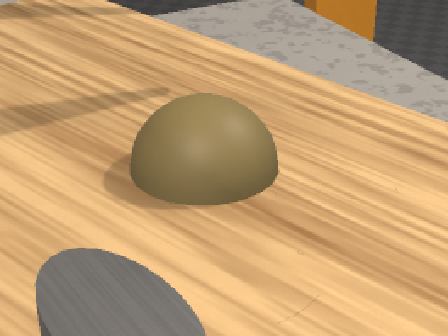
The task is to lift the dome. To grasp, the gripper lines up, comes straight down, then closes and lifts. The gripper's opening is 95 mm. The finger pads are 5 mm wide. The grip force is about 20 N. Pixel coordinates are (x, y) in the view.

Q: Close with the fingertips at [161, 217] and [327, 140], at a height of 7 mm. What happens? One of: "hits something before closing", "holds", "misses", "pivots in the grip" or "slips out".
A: slips out
